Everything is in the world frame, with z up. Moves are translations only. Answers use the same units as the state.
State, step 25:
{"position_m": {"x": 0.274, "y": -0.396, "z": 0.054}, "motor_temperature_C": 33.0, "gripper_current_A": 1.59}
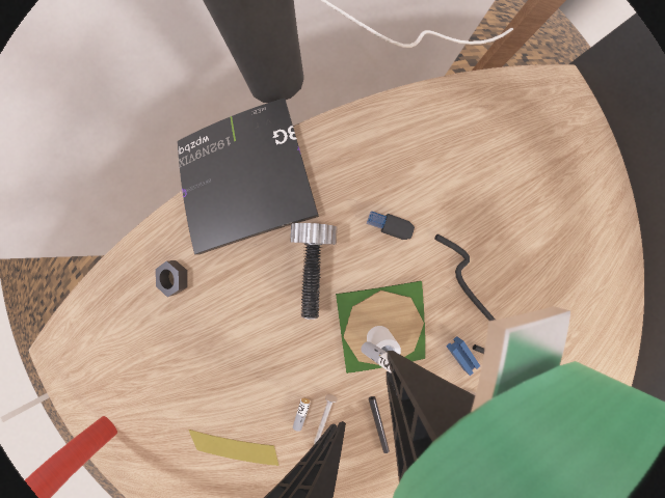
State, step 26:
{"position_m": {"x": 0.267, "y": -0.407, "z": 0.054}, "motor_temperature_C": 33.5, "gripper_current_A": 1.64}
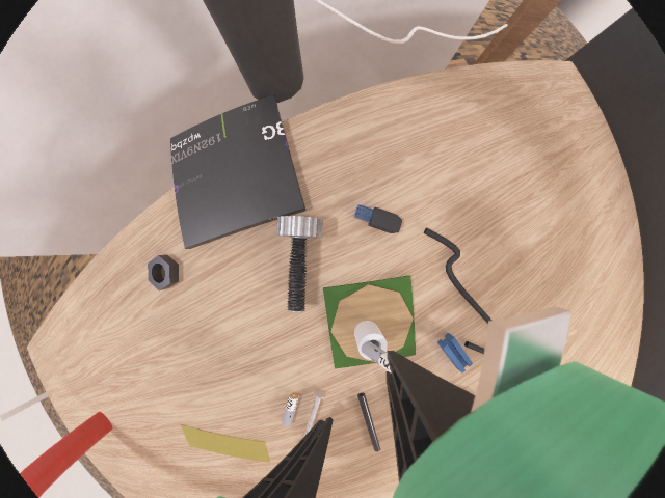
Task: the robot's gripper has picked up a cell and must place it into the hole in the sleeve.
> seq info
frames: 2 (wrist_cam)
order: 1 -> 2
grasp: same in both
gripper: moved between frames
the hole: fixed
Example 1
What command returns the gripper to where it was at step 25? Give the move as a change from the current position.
{"x": 0.007, "y": 0.011, "z": 0.000}
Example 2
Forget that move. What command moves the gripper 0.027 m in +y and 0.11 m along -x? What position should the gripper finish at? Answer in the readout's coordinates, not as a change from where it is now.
{"x": 0.157, "y": -0.380, "z": 0.054}
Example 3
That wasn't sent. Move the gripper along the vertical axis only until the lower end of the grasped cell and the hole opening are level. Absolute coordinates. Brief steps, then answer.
Now at {"x": 0.267, "y": -0.407, "z": 0.054}
Move by {"x": 0.000, "y": 0.000, "z": -0.002}
x: 0.267 + 0.000 = 0.267
y: -0.407 + 0.000 = -0.407
z: 0.054 - 0.002 = 0.052
Answer: {"x": 0.267, "y": -0.407, "z": 0.052}
